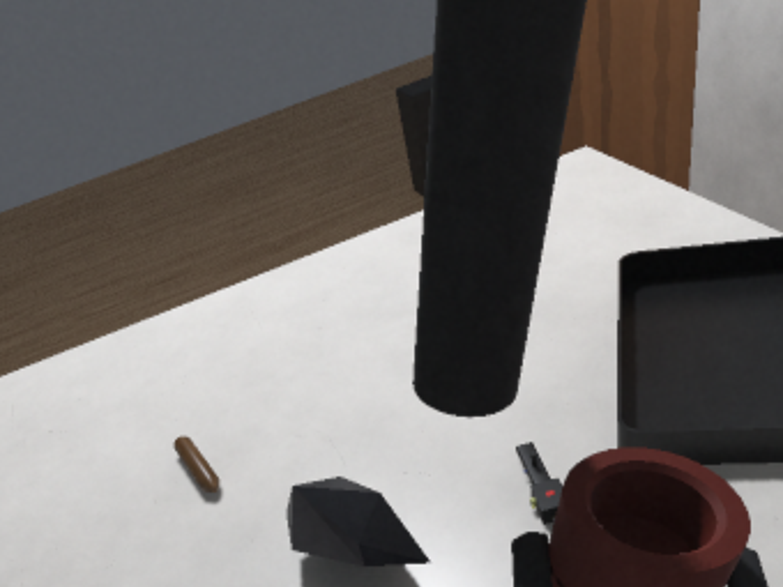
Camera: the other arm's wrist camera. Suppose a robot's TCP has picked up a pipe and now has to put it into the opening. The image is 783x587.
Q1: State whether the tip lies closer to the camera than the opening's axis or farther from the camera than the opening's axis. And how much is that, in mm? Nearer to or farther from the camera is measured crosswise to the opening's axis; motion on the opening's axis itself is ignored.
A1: 24.8 mm farther
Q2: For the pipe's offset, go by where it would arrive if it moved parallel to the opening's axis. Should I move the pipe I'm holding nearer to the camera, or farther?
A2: I should move it nearer.
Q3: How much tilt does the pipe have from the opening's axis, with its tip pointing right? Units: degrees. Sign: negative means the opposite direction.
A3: 0
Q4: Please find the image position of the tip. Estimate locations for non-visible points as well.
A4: (464, 385)
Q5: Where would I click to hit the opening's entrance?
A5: (654, 504)
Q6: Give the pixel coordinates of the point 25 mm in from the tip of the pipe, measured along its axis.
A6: (477, 278)
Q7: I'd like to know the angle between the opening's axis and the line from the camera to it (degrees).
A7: 51
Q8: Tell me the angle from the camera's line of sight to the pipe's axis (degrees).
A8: 56
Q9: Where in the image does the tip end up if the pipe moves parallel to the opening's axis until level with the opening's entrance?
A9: (464, 392)
